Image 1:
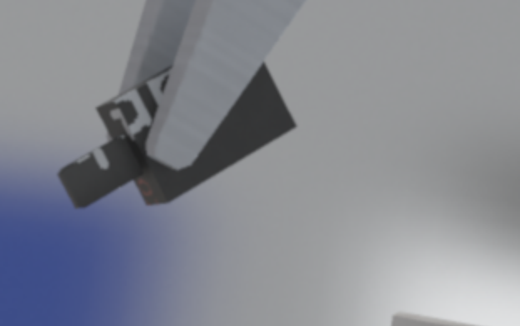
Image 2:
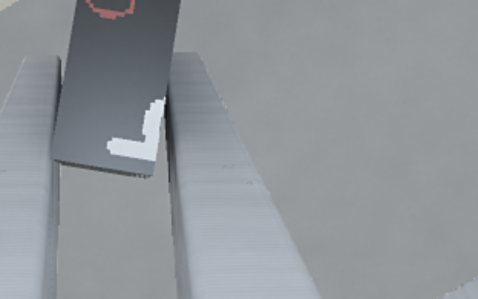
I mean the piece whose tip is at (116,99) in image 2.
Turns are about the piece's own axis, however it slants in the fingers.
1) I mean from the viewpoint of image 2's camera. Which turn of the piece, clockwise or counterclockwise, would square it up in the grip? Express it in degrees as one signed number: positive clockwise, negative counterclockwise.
-10
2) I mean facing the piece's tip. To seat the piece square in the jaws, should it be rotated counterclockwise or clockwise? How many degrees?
10 degrees clockwise
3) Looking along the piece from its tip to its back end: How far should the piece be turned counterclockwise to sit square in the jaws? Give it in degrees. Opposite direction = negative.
-10
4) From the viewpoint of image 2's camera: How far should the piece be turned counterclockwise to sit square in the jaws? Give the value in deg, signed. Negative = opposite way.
+10
